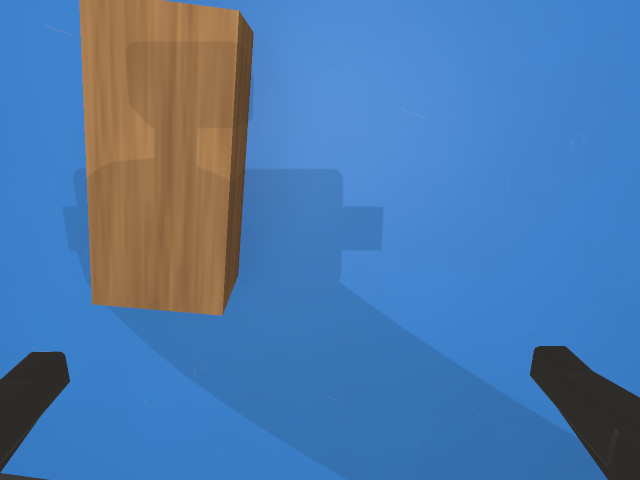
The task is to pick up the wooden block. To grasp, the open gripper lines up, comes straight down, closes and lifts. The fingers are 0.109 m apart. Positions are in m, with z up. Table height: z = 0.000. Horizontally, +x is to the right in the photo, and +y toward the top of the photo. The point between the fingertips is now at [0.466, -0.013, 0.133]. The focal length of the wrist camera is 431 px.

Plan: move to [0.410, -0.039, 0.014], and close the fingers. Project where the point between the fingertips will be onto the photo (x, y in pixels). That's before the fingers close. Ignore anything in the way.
[194, 278]

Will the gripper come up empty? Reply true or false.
false
